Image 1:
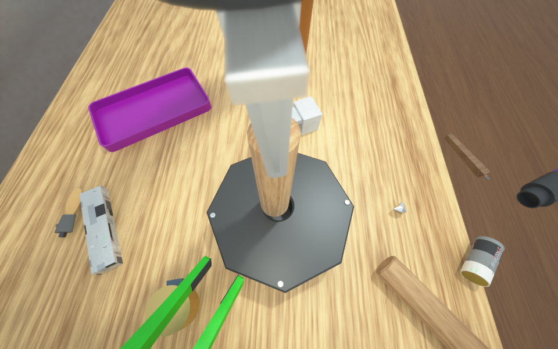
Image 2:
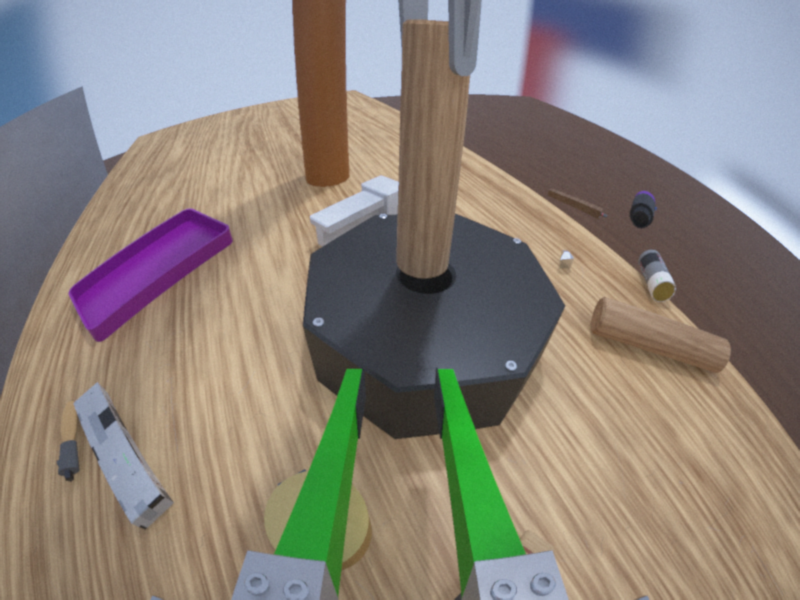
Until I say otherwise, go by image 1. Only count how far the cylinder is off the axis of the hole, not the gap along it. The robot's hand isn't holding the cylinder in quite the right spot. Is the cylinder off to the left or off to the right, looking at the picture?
It's off to the left.
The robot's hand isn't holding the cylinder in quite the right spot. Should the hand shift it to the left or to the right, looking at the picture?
It should shift it to the right.
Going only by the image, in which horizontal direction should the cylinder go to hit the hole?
Rightward
